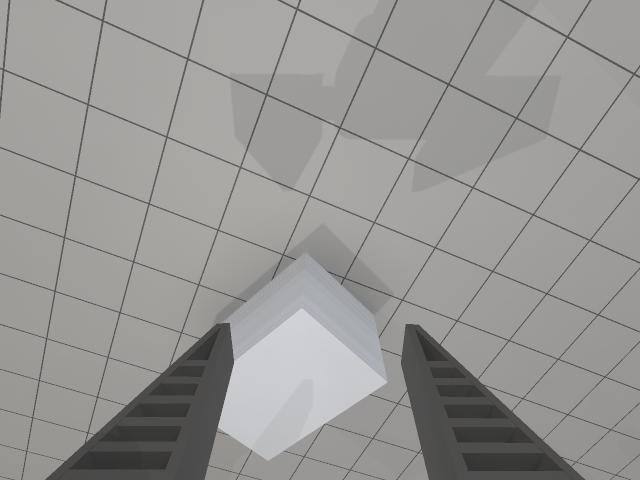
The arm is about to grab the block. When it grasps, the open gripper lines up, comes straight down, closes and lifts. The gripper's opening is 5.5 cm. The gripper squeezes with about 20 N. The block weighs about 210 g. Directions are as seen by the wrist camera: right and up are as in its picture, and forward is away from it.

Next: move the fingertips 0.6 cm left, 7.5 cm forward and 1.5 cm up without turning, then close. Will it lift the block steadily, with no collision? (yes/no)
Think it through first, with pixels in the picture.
Open fingertips: (252, 275) and (360, 276)
Their height above the table: 1.4 cm
Way in: clear.
The fingers overlap it by 3.7 cm from their tips.
They meet a corner or a slope.
That's too steep for friction to hold.
Answer: no
